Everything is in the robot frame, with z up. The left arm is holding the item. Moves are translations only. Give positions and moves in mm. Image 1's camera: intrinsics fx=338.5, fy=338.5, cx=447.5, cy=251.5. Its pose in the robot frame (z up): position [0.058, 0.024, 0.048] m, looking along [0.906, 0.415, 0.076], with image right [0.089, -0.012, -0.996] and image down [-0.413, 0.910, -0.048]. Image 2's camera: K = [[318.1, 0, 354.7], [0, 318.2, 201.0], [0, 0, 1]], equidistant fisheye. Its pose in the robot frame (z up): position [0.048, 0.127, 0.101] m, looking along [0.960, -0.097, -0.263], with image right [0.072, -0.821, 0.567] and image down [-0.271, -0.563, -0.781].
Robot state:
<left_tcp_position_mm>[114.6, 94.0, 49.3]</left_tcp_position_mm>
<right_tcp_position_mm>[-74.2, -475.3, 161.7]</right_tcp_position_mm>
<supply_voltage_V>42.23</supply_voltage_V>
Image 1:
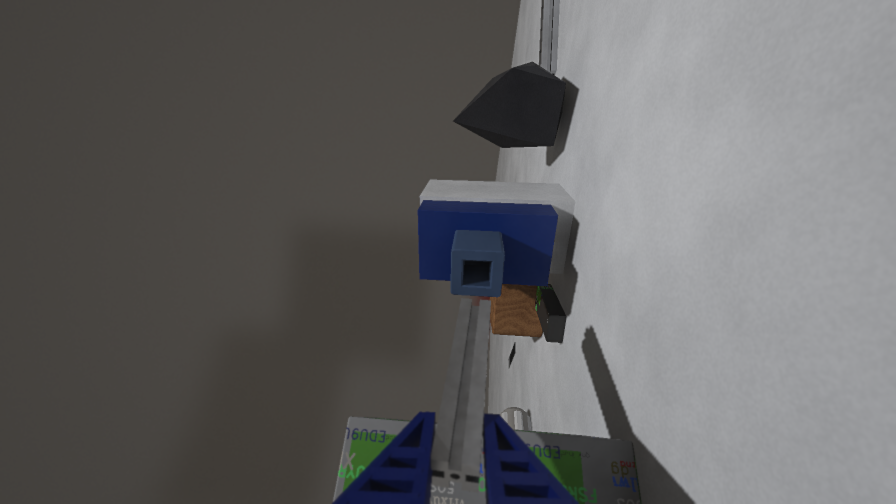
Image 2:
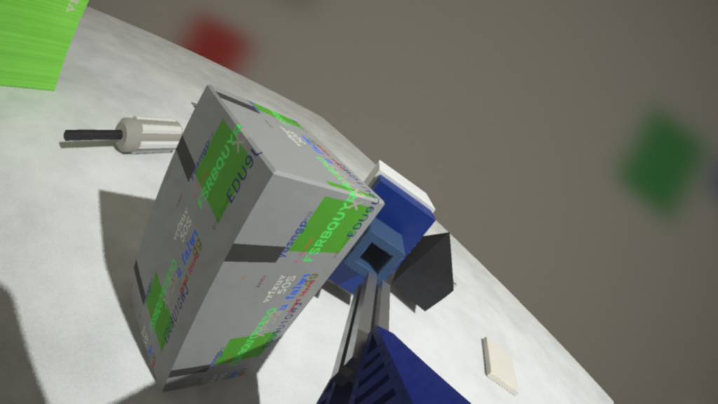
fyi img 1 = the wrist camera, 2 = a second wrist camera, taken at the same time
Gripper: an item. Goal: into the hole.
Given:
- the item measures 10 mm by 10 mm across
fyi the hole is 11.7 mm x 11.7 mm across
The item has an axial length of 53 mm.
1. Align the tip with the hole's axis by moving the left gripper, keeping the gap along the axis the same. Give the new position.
[114.6, 93.8, 49.3]
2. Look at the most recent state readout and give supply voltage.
42.23 V
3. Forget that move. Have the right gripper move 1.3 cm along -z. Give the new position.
[-74.2, -475.3, 148.7]
